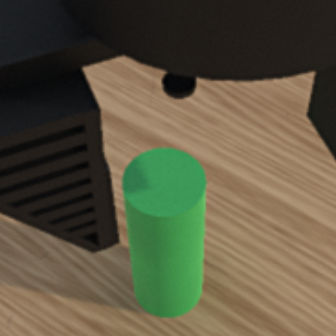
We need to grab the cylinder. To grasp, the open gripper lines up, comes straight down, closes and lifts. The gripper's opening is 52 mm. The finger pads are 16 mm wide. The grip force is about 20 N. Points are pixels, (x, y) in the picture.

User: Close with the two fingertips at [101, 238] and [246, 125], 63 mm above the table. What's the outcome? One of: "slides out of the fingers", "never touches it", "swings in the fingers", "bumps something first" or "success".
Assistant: never touches it
